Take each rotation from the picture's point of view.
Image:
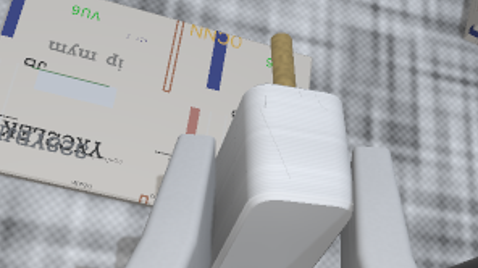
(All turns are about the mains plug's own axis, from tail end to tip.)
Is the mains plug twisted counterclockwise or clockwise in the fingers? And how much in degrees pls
16 deg clockwise
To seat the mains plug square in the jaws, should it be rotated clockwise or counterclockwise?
counterclockwise
